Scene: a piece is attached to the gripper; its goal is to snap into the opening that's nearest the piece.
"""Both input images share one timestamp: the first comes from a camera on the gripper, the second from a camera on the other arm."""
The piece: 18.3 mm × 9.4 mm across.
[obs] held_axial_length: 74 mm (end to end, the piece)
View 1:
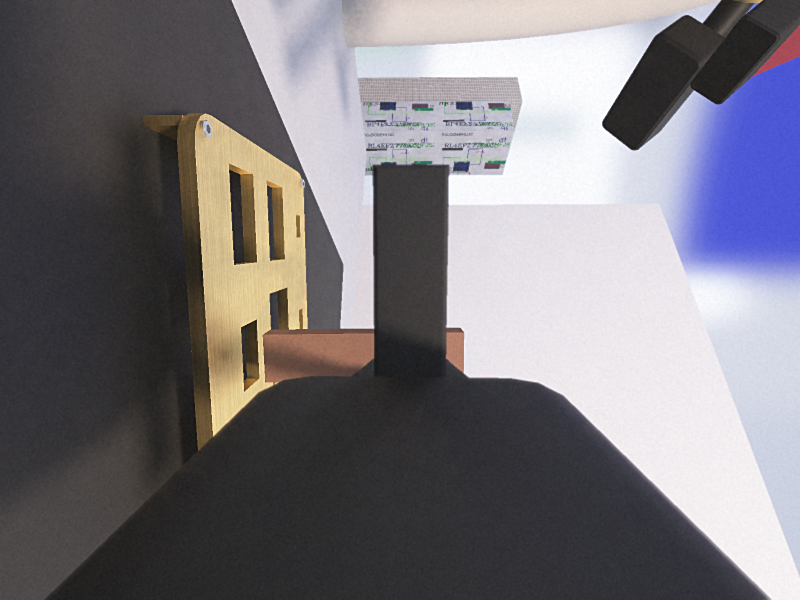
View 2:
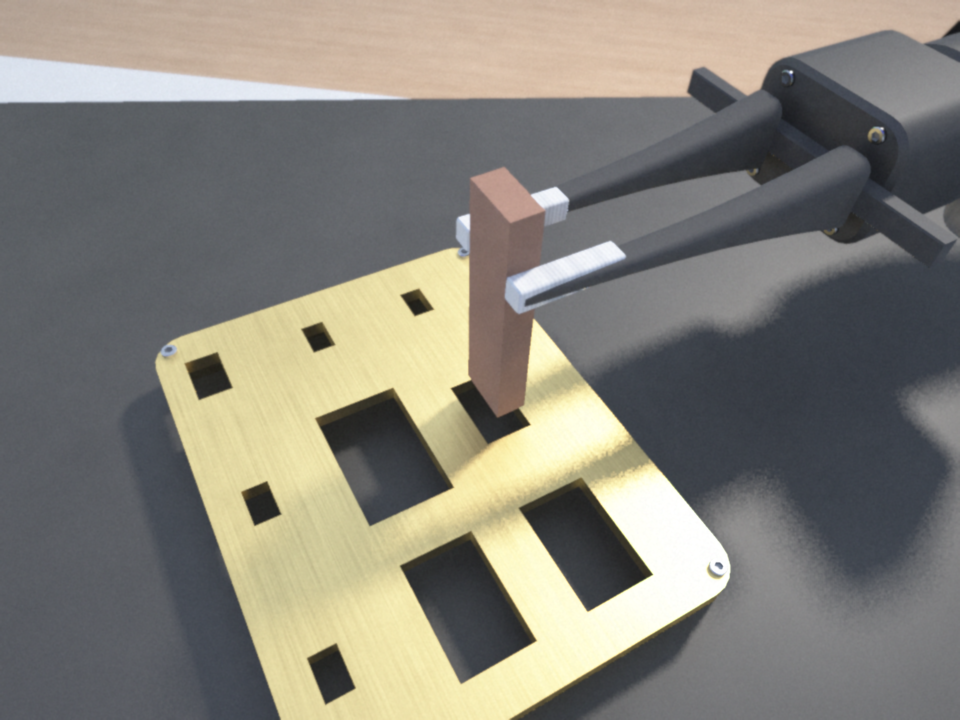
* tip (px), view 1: (267, 355)
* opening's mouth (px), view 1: (250, 354)
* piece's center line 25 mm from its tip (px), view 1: (333, 354)
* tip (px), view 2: (495, 390)
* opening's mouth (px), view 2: (490, 406)
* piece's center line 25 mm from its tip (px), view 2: (498, 336)
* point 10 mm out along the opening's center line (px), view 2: (491, 386)
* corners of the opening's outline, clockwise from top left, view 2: (449, 388), (492, 371), (531, 425), (487, 444)
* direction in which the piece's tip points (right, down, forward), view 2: [-0.02, 0.64, 0.77]
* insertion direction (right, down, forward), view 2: [-0.04, 0.66, 0.75]
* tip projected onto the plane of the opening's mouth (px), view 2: (494, 404)
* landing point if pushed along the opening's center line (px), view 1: (249, 355)
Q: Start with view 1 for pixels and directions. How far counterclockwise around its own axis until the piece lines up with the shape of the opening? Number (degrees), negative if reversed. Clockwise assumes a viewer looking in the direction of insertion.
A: 0
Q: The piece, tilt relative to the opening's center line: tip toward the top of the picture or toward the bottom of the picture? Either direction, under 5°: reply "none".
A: none
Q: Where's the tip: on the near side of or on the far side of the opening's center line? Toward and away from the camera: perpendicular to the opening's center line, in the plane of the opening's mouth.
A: near side
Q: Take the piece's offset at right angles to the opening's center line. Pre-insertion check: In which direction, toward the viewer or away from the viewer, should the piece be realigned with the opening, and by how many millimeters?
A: Away from the viewer, 1.5 mm
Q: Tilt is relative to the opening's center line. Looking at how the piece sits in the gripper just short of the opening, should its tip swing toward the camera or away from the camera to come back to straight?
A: Its tip should swing 2° away from the camera.
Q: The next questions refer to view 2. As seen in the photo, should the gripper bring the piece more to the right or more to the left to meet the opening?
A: It should bring it more to the left.
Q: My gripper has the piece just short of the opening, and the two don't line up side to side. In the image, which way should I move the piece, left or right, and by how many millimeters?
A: Left, 1.3 mm
